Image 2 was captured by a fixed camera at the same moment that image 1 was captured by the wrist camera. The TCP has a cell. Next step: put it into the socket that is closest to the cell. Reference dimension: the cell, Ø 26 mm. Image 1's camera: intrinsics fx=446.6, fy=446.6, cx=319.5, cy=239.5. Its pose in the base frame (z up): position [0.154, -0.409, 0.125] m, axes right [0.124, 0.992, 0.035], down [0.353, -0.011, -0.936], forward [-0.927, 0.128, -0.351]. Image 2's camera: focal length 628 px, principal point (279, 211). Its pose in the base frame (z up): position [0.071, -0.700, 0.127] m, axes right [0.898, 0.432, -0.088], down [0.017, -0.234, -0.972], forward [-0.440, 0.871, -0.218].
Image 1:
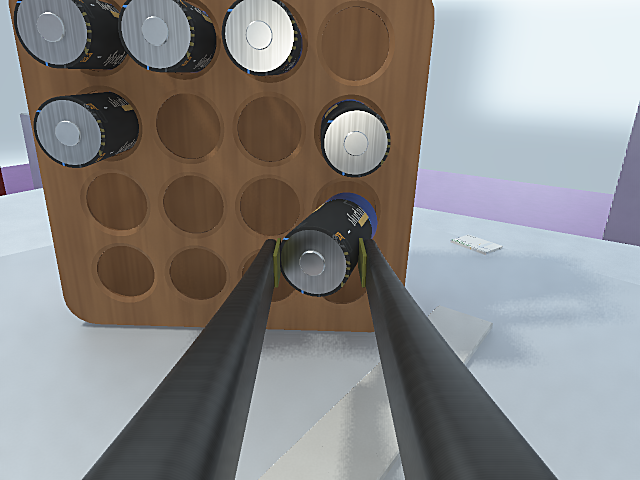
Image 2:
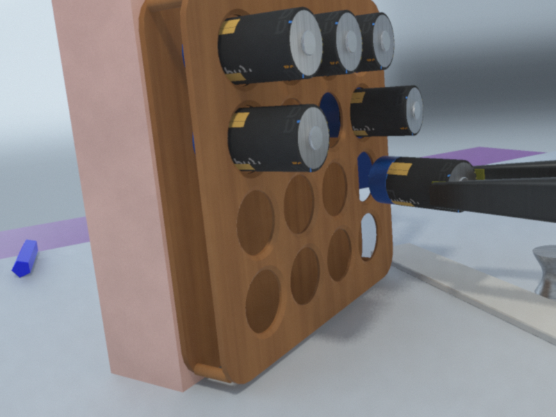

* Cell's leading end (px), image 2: (383, 179)
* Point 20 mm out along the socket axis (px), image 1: (348, 225)
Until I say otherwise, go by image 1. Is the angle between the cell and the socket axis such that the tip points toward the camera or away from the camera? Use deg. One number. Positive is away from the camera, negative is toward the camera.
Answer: 4
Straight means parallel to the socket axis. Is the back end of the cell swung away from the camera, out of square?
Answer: No
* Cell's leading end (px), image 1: (348, 221)
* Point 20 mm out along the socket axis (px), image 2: (400, 177)
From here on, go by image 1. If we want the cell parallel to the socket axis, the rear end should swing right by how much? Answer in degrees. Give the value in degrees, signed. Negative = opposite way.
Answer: 17
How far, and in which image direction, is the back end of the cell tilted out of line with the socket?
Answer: 17° to the left
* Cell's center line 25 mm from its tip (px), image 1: (332, 239)
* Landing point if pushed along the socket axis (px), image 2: (367, 179)
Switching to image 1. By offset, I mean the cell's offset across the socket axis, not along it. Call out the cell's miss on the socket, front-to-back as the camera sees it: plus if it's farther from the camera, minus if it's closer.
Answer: +1.6 mm
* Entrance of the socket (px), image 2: (366, 176)
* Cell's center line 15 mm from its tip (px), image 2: (405, 181)
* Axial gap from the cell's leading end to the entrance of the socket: 9.9 mm
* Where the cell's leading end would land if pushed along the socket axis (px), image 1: (347, 214)
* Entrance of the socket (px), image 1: (346, 211)
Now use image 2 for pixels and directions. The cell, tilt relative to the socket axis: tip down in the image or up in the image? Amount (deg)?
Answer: 3 deg up
